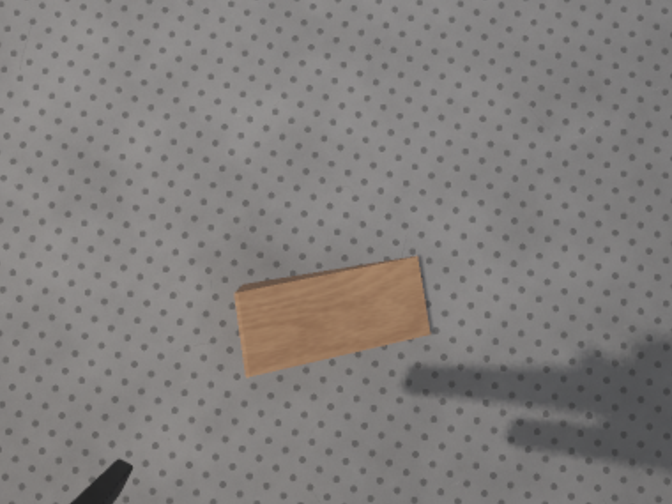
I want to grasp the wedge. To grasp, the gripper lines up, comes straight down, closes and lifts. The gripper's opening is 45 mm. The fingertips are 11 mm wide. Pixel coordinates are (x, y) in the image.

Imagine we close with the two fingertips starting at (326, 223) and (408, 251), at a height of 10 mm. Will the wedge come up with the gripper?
No.
